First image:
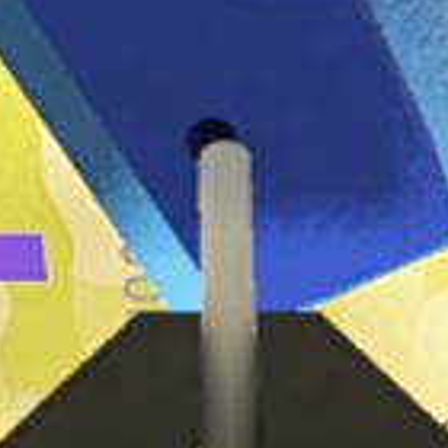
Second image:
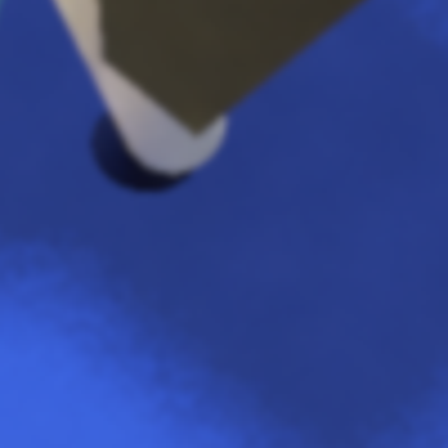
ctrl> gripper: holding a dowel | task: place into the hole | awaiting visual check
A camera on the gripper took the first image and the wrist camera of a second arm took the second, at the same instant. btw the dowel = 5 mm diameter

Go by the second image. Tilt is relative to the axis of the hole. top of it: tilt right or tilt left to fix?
right

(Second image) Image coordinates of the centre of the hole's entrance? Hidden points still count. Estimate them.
(145, 145)

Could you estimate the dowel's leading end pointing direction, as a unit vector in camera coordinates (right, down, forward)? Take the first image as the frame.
[-0.02, -0.84, 0.55]

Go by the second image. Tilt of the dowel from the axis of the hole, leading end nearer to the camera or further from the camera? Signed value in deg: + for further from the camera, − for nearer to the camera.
19

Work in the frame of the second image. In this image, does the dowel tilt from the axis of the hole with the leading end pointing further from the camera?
yes

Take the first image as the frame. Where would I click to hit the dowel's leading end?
(225, 154)

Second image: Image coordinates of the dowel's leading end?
(175, 125)

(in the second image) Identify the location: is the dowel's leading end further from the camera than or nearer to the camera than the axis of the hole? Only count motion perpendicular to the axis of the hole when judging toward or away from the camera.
nearer

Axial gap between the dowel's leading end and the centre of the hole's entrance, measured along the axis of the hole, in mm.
3.3 mm

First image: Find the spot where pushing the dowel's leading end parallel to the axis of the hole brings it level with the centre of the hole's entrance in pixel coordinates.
(225, 140)

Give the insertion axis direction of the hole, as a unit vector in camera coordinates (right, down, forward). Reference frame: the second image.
[-0.05, 0.45, 0.89]

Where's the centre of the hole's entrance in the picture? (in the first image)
(211, 141)

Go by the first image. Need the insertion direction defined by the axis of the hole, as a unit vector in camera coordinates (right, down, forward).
[0.00, -0.58, 0.82]

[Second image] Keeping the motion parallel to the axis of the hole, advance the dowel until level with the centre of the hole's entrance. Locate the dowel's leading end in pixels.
(168, 161)

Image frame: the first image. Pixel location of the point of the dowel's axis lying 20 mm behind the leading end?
(227, 316)

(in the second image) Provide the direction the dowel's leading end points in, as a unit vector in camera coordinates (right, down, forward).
[0.20, 0.18, 0.96]
